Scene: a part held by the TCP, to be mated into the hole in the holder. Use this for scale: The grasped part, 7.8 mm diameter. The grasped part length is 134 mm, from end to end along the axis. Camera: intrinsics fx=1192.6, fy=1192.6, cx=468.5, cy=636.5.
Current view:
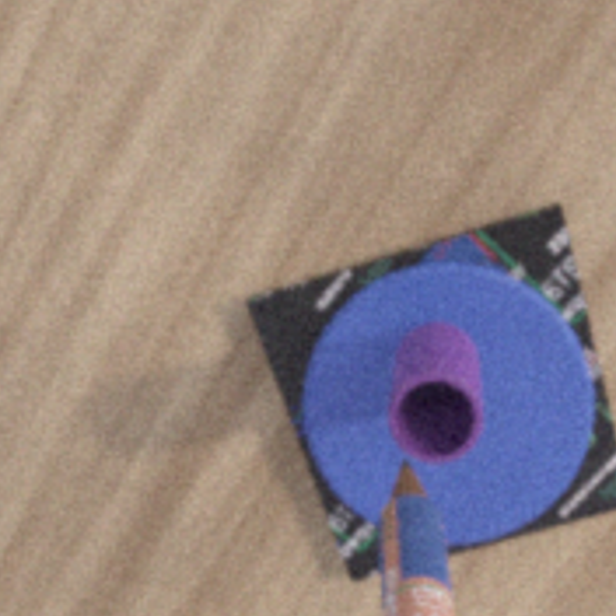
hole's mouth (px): [435, 419]
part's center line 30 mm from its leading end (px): [417, 595]
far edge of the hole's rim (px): [433, 457]
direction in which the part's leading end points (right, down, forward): [-0.09, -0.61, 0.79]
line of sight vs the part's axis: 30°
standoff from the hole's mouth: 27.8 mm
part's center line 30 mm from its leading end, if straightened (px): [397, 558]
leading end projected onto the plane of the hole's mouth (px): [410, 396]

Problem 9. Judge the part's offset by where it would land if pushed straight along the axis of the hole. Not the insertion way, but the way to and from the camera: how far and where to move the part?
3.4 mm farther from the camera

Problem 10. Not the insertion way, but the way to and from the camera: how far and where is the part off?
3.4 mm too close to the camera

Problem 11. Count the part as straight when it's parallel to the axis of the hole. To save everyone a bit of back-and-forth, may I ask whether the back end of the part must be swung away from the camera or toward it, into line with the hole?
Toward

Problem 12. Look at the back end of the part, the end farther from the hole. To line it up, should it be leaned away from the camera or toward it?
Toward it

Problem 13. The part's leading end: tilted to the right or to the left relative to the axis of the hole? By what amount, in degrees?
left, 5°
